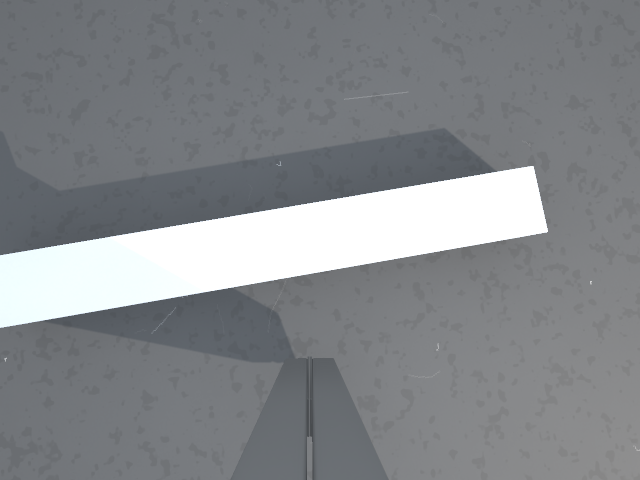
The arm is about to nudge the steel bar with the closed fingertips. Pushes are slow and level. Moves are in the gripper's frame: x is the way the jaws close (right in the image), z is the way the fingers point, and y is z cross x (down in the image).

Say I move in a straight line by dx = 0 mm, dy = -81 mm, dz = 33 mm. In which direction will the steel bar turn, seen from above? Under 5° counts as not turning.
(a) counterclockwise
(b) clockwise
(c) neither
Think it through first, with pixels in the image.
The push goes from (309, 373) to (308, 119).
In the image, it goes mostly up.
The center of mass is at (270, 247).
The push's line passes right of the center of mass.
Pushing up, right of the center of mass, turns it counterclockwise.
Answer: a
